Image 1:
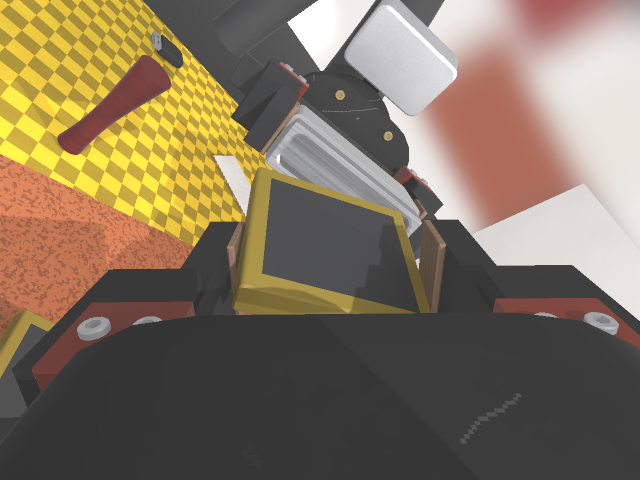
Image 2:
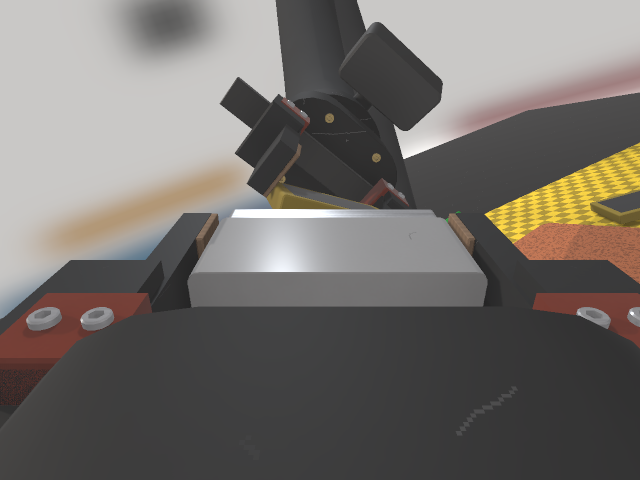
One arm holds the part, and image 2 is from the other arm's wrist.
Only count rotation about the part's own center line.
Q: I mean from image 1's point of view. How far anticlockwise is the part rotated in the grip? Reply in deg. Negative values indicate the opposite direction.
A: -23
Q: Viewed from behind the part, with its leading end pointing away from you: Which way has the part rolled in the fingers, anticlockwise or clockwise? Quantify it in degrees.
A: clockwise, 23°
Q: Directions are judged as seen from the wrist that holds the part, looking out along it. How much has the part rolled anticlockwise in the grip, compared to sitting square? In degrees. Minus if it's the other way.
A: -23
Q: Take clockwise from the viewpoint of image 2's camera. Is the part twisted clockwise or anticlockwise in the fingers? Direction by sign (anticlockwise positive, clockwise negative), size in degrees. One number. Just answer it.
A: +23
